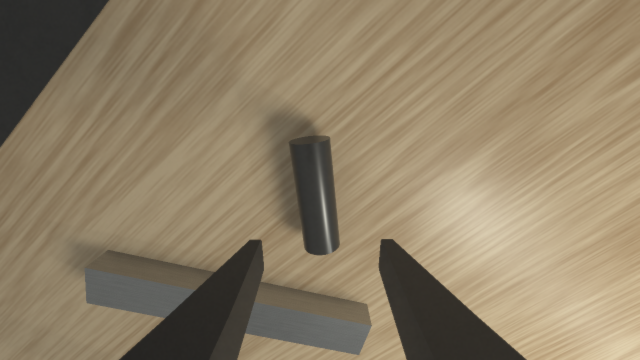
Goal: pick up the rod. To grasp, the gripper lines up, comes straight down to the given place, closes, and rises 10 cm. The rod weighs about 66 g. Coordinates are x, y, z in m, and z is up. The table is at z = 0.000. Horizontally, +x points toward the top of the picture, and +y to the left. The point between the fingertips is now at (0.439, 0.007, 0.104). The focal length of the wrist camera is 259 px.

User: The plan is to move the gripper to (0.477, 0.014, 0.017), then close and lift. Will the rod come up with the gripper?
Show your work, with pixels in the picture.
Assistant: Open fingertips: (274, 141) and (349, 141)
Their height above the table: 0.017 m
Way in: clear.
The fingers overlap it by 0.015 m from their tips.
Width at the pads: 0.031 m
Once gripped, the pads press on it about 5° from head-on.
Weight: about 66 g
Center of mass: (316, 195), 0.043 m horizontally from the middle of where it's gripped
The pads can hold that.
Answer: Yes.
